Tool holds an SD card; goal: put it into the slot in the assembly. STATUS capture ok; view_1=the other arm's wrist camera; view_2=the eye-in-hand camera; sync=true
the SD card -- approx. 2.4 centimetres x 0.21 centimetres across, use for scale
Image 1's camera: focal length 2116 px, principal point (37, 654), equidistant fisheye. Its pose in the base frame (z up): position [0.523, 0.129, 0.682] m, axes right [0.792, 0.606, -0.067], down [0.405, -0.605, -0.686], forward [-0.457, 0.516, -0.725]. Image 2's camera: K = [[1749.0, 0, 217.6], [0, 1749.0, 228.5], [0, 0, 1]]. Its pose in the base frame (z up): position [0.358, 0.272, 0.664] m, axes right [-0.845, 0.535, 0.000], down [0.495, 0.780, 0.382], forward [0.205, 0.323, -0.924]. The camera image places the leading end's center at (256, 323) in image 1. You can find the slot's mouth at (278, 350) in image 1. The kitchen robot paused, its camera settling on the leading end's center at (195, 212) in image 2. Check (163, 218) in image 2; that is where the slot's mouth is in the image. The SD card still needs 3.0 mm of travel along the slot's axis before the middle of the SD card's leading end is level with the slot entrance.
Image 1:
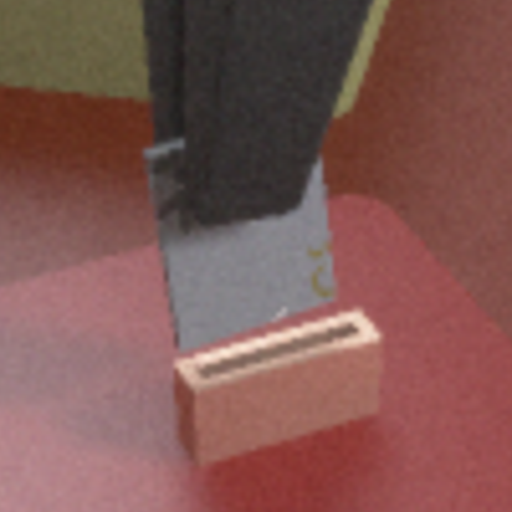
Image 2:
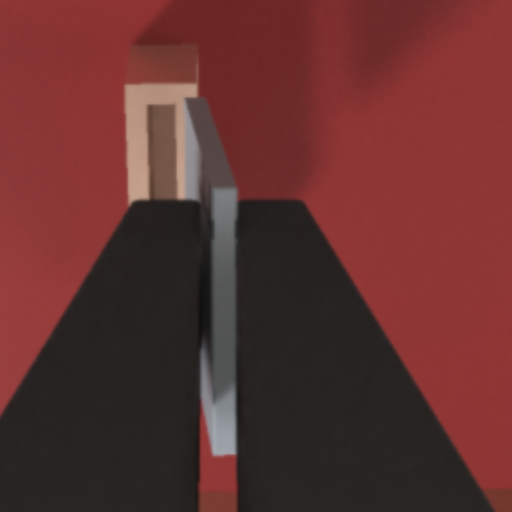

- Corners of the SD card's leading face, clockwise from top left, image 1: (175, 346), (329, 293), (336, 300), (181, 354)
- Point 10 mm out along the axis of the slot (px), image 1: (279, 293)
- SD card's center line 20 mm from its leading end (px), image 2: (212, 278)
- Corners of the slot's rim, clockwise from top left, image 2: (146, 104), (175, 104), (180, 326), (152, 326)
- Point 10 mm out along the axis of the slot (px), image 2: (160, 256)
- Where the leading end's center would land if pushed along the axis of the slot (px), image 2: (195, 200)
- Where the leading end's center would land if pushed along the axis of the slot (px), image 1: (256, 340)
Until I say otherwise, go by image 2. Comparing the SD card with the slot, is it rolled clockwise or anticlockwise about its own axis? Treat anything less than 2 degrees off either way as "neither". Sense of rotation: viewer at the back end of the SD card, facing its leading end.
neither
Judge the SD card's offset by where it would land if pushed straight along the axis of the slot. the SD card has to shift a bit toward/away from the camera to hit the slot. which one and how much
away, 2.1 mm
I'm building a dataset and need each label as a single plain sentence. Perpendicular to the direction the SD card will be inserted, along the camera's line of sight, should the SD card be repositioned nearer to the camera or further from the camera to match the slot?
It should be repositioned further from the camera.
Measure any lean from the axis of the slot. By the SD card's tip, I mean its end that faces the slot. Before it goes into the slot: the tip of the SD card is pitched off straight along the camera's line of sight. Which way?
Away from the lens
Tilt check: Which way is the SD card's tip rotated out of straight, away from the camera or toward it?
The tip is rotated 5° away from the camera.
